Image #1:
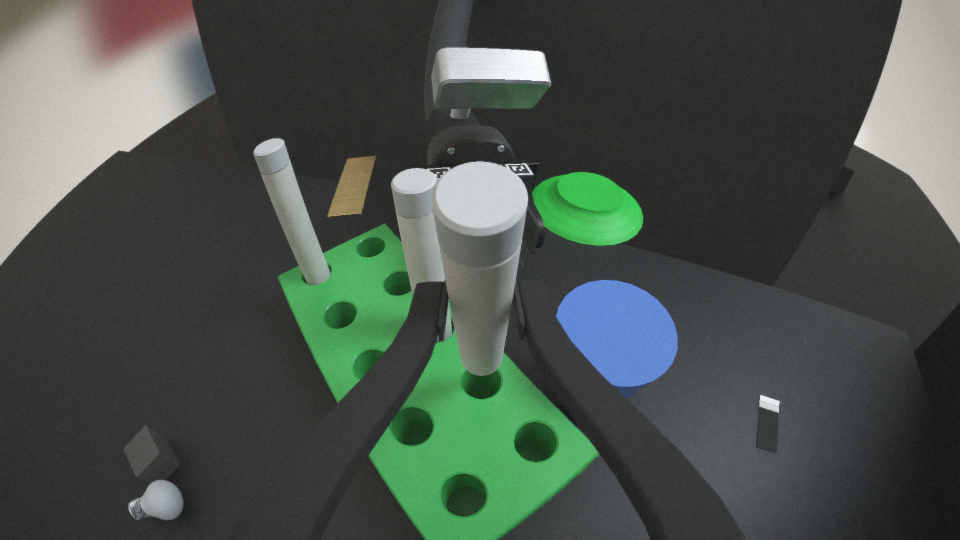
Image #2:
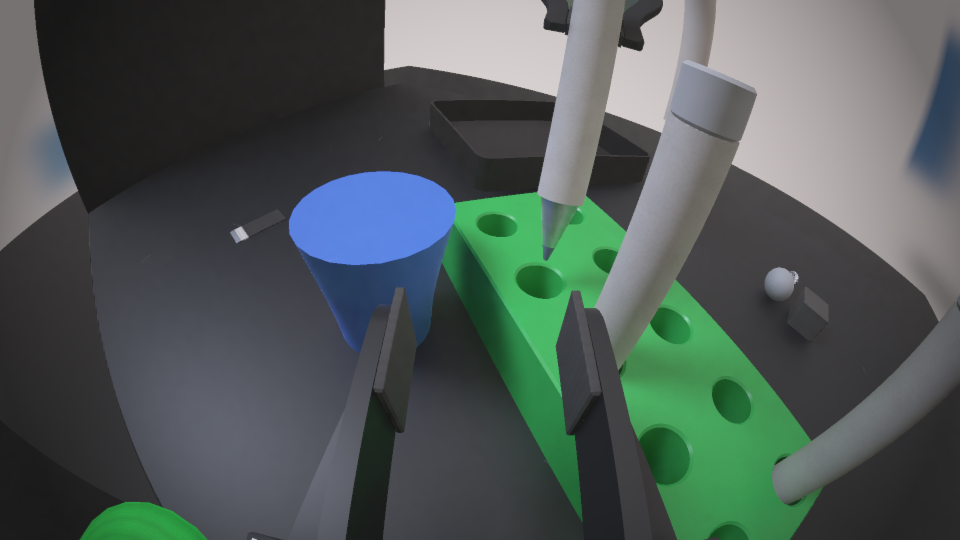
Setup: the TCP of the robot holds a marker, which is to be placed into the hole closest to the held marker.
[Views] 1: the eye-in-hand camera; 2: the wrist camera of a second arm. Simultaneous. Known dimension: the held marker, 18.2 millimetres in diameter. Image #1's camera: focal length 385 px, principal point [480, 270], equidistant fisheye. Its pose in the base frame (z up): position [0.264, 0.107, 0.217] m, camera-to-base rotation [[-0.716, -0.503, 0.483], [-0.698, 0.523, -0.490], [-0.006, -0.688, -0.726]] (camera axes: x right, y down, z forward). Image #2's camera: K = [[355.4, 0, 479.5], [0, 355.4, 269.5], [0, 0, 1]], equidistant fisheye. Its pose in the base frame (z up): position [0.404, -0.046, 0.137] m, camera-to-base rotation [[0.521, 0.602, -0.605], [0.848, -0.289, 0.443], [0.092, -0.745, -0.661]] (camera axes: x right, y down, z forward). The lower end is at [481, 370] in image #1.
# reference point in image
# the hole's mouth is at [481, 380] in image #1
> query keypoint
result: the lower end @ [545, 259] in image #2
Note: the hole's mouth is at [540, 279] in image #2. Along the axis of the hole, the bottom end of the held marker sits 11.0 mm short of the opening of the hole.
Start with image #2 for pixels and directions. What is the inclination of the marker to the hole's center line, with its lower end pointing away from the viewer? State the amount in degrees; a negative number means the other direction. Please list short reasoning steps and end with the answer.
If it were straight, the marker would be seen about 52° from end-on
It's seen about 67° from end-on
Its rear end leans 67 - 52 = 15° away from the viewer, so its lower end points toward the viewer
Final answer: -15
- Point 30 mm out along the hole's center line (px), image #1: [481, 350]
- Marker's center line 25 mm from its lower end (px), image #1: [481, 356]
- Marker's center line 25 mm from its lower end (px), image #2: [559, 201]
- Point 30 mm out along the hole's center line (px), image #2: [556, 221]
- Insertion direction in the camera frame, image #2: [-0.09, 0.74, 0.66]
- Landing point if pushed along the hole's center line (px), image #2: [540, 279]
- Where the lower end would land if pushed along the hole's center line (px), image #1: [481, 380]

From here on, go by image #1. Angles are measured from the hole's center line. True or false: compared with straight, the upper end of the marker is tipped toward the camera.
True

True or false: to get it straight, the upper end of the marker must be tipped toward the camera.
False
